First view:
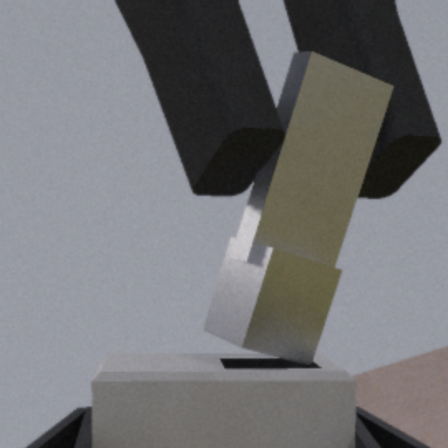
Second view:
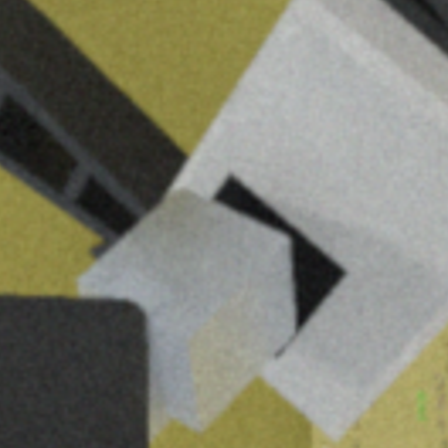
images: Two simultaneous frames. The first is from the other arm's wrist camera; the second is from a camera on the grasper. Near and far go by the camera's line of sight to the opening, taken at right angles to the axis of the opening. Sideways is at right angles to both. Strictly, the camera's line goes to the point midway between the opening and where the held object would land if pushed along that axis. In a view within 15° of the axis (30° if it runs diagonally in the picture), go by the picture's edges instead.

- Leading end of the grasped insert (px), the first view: (255, 348)
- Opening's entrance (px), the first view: (268, 363)
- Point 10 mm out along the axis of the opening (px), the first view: (269, 299)
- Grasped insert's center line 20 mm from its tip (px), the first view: (295, 222)
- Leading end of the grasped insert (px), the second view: (240, 257)
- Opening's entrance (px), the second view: (253, 268)
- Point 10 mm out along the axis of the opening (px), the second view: (201, 316)
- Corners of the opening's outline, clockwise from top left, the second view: (229, 171), (348, 272), (276, 360), (166, 264)
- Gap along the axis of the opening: 3 mm
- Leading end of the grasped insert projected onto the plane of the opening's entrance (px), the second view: (253, 245)
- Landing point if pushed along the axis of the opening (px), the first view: (255, 364)
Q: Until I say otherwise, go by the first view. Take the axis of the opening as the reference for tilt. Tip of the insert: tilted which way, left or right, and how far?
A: 17° to the left
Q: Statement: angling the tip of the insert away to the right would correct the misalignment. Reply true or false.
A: true
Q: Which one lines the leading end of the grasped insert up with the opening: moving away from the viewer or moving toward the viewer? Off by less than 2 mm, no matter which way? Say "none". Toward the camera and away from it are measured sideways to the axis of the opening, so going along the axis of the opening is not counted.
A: none
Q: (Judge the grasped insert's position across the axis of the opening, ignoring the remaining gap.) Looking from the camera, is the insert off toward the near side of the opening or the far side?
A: Near side
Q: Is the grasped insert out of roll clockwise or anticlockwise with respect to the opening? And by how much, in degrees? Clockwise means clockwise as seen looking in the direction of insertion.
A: Anticlockwise, 26°
